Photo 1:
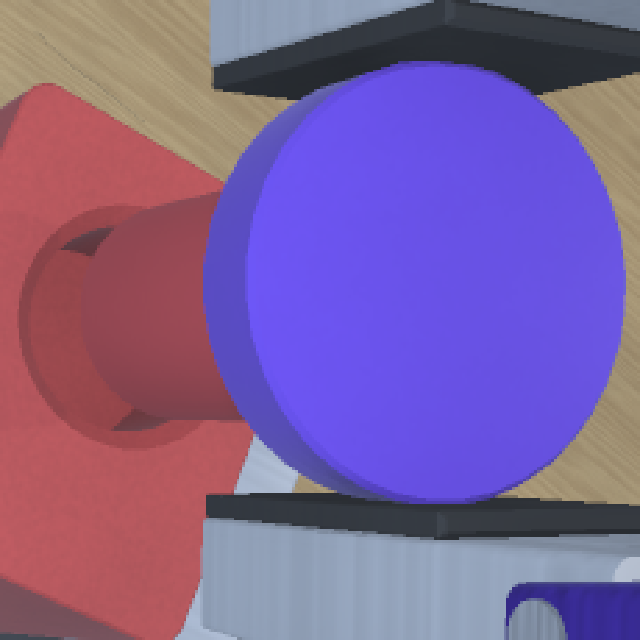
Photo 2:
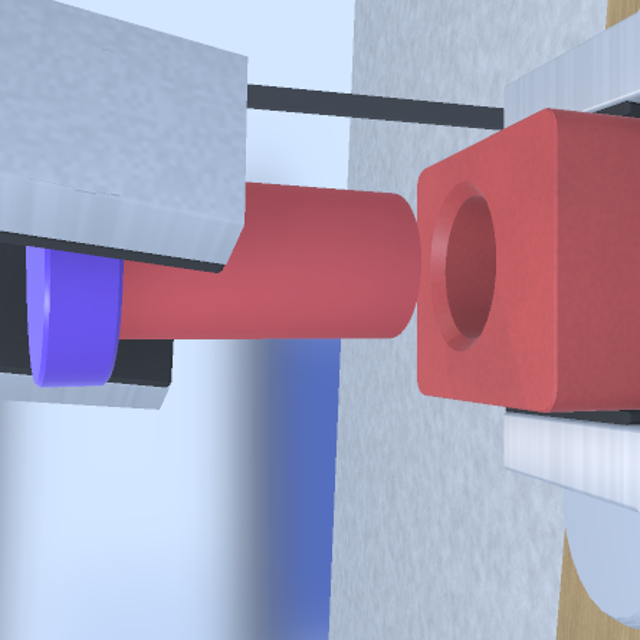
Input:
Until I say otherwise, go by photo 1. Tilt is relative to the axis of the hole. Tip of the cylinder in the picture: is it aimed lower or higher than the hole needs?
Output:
higher

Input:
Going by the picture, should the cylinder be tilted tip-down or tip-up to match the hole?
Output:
tip-down

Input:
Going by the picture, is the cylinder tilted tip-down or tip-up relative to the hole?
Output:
tip-up

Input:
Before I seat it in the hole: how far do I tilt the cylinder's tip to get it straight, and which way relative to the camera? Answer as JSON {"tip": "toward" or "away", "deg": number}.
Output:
{"tip": "toward", "deg": 4}
